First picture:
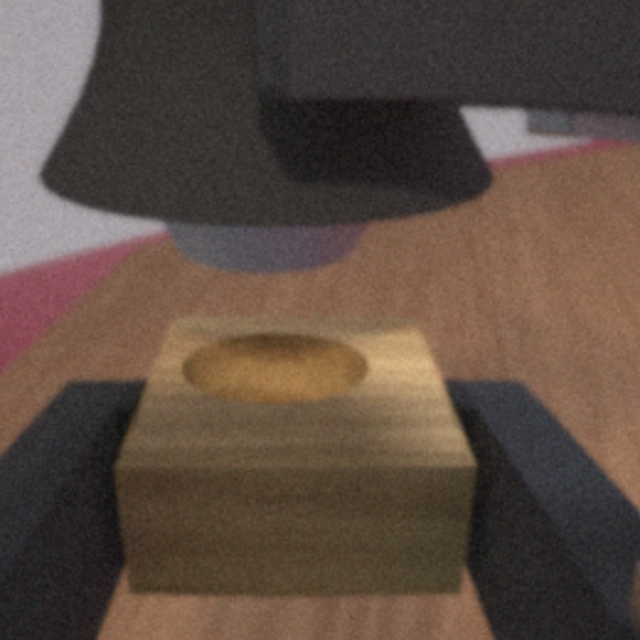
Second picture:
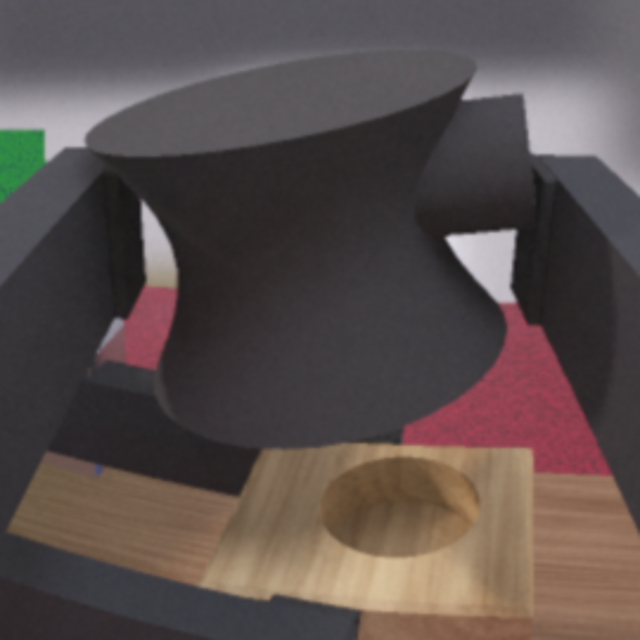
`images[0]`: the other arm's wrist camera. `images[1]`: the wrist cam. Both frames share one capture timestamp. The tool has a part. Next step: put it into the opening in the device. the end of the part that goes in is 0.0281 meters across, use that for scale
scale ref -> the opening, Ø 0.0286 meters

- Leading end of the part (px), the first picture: [266, 240]
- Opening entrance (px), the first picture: [275, 364]
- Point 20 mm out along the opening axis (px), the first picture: [274, 236]
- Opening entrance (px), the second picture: [399, 503]
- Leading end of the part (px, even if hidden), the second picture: [339, 399]
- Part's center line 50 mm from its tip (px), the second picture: [281, 111]
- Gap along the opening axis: 21.7 mm
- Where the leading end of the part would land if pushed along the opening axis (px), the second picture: [347, 497]
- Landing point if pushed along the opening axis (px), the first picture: [267, 389]

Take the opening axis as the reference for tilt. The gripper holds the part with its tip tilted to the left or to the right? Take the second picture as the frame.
The tip is tilted to the right.

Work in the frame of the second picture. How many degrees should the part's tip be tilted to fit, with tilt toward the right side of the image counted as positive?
-5.8°

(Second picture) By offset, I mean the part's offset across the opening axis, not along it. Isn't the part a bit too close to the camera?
No

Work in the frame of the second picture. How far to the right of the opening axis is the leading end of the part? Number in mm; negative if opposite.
-9.3

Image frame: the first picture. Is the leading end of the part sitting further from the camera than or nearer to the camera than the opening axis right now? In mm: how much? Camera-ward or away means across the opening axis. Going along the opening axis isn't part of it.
Nearer, 9.6 mm
